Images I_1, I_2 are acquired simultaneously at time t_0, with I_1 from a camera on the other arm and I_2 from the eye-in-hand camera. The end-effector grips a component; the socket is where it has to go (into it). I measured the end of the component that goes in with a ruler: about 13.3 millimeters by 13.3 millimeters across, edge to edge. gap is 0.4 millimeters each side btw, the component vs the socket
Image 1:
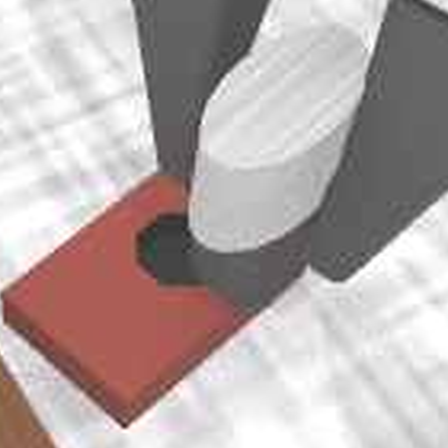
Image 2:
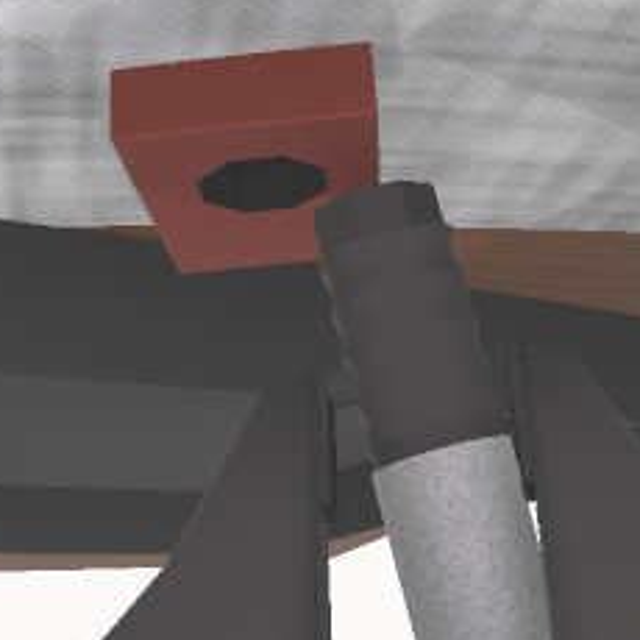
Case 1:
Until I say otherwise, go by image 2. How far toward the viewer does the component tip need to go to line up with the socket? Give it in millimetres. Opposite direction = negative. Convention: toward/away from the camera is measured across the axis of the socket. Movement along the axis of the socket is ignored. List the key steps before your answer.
Image 2: tip at (371, 203), socket at (263, 185)
Image 1: tip at (248, 269), socket at (181, 249)
Let g be the gap along the axis, d the offset away from image 2's camera, and s the offset to the right in image 2
s ≈ 11.7 mm
In image 2 it looks 2.7 mm out along the axis: 0.91 g + 0.42 d - 0.02 s = 2.7
In image 1 it looks -2.6 mm out along the axis: 0.59 g - 0.57 d - 0.56 s = -2.6
Solving: g = 4.3 mm, d = -2.4 mm
Answer: -2.4
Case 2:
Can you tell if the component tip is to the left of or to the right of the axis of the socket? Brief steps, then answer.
Tip at (371, 203), socket at (263, 185)
Gap along the axis ≈ 4.3 mm
Pushed straight in, it lands at (368, 167)
Its miss has a component of 106.1 px to the right
Scale that way ≈ 9.07 px/mm
Offset = 106.1 / 9.07 = 11.7 mm
Answer: Right
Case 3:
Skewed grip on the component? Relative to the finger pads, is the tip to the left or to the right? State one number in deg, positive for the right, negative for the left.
-9
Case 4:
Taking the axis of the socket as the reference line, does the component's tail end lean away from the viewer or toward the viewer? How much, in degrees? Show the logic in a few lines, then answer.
If it were straight, the component would be seen about 67° from end-on
It's seen about 74° from end-on
Its tail end leans 74 - 67 = 7° away from the viewer, so its tip points toward the viewer
Answer: Away, 7°
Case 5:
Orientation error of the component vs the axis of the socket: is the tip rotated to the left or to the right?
Left
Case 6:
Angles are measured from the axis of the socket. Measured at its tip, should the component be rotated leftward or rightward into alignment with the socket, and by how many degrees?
Rightward, 10°
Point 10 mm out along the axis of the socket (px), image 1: (183, 209)
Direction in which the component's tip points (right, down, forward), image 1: [-0.03, 0.51, 0.86]
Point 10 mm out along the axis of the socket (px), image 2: (268, 269)
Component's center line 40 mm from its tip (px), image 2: (469, 565)
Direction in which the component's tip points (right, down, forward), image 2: [-0.25, -0.96, 0.13]
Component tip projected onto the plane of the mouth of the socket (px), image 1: (246, 285)
